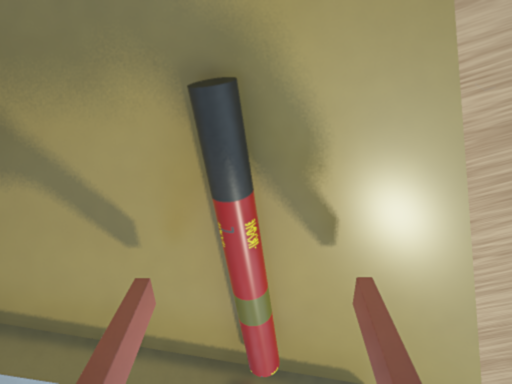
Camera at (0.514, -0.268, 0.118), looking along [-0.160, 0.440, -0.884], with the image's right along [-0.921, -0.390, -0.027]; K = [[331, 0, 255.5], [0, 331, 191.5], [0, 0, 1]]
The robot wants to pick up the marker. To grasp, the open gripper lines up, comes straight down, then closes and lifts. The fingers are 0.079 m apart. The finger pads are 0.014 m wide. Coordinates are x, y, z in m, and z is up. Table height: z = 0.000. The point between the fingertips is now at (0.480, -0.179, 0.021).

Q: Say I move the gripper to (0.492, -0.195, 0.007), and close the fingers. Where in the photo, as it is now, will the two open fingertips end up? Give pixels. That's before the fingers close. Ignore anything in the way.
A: (145, 229) and (341, 227)

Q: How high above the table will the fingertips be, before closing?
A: 0.007 m

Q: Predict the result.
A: It's held firmly, and lifts cleanly.
